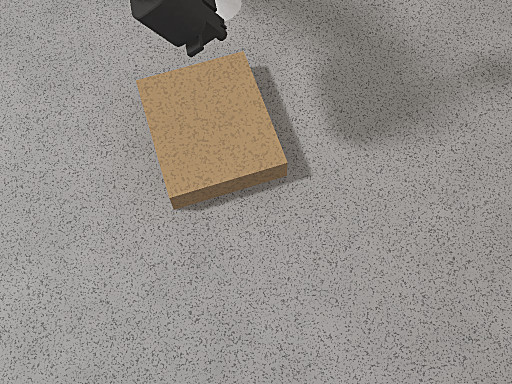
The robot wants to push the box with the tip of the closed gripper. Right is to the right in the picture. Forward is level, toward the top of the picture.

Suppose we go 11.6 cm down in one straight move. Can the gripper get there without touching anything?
No
